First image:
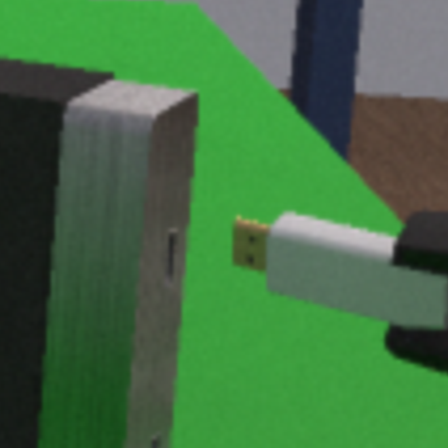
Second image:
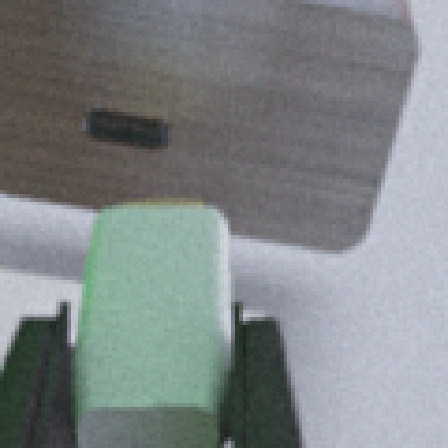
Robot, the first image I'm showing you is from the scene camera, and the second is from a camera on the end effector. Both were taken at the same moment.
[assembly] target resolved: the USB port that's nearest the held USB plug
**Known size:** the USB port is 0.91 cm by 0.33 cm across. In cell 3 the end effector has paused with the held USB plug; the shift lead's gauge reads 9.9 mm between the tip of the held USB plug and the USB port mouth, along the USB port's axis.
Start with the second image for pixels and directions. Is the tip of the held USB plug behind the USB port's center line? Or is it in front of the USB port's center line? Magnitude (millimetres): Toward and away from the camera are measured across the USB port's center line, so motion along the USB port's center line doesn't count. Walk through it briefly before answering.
The second image: tip at (162,211), USB port at (126,129)
The first image: tip at (235,241), USB port at (170,259)
Let g be the gap along the axis, d the offset away from the second image's camera, and s the offset to the right in the second image
s ≈ 4.0 mm
In the second image it looks 7.2 mm out along the axis: 0.54 g + 0.84 d - 0.02 s = 7.2
In the first image it looks 9.7 mm out along the axis: 0.97 g + 0.23 d - 0.1 s = 9.7
Solving: g = 9.9 mm, d = 2.3 mm
Final answer: Behind, 2.3 mm

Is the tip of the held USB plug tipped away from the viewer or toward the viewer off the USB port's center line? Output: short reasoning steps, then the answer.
If it were straight, the held USB plug would be seen about 35° from end-on
It's seen about 26° from end-on
Its rear end leans 35 - 26 = 9° toward the viewer, so its tip points away from the viewer
Final answer: Away

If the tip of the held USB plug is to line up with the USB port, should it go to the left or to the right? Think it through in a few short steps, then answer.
Tip at (162,211), USB port at (126,129)
Gap along the axis ≈ 9.9 mm
Pushed straight in, it lands at (164,152)
Its miss has a component of 39.6 px to the right
Scale that way ≈ 9.92 px/mm
Offset = 39.6 / 9.92 = 4.0 mm
Final answer: Left

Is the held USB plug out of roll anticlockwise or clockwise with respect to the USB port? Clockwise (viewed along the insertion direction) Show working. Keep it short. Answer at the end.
Across its tip, its midline runs from (119,212) to (205,211)
Matched to the USB port, that would run from (120,203) to (204,220)
So it's rolled about 12° anticlockwise
Final answer: Anticlockwise

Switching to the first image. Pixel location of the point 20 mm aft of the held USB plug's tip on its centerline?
(354,271)

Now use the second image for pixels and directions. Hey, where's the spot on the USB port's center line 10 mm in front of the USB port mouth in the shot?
(121,188)

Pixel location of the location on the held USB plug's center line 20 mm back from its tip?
(155,328)

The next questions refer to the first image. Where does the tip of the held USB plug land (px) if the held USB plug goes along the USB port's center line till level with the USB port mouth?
(175,231)

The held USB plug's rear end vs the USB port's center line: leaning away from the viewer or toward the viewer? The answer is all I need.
Toward

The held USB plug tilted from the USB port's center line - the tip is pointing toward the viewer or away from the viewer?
Away
